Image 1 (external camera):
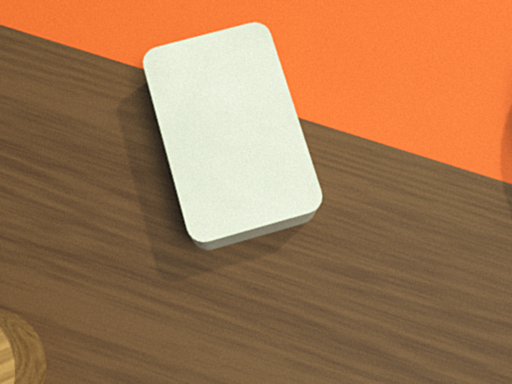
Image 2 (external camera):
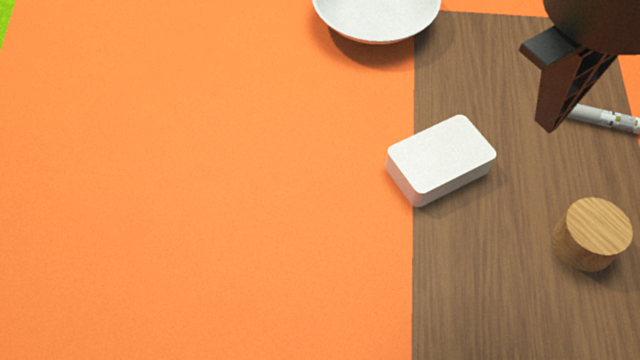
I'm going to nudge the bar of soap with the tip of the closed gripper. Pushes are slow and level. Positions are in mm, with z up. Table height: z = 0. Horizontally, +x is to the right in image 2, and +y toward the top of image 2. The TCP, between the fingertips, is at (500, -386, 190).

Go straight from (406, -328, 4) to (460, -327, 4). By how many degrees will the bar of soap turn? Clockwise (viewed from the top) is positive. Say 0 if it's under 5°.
-19
